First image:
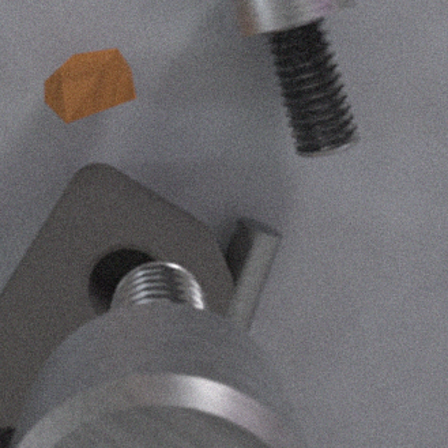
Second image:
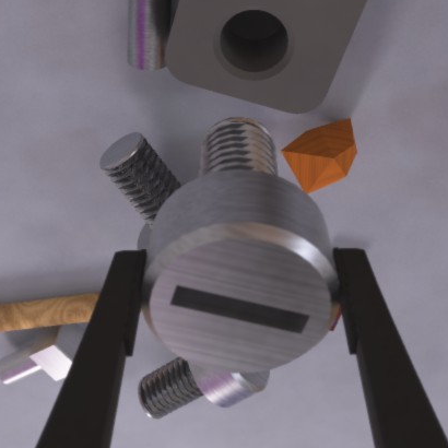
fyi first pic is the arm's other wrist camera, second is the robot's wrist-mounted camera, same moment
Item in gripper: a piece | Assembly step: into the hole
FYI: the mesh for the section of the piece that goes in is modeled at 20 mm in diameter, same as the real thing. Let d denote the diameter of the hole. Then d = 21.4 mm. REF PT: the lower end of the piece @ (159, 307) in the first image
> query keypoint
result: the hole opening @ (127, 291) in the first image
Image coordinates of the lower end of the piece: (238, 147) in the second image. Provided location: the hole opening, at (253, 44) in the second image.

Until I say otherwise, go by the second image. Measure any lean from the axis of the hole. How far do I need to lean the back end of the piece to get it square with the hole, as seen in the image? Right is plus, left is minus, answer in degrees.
-2°
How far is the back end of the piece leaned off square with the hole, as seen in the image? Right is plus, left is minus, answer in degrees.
2°
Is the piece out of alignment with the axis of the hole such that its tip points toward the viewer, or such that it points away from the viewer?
Away
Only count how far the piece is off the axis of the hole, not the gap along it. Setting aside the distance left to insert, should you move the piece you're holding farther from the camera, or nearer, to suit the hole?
Nearer
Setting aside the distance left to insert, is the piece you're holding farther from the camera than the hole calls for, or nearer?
Farther
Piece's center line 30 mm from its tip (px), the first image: (159, 401)
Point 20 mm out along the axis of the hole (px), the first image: (126, 327)
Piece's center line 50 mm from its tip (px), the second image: (240, 281)
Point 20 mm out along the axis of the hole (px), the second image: (253, 73)
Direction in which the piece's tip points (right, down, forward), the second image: [0.00, -0.44, 0.90]
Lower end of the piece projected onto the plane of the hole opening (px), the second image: (242, 82)
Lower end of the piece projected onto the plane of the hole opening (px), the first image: (152, 245)
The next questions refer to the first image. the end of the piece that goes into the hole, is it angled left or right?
right
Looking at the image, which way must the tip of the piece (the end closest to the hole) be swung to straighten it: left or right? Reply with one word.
left
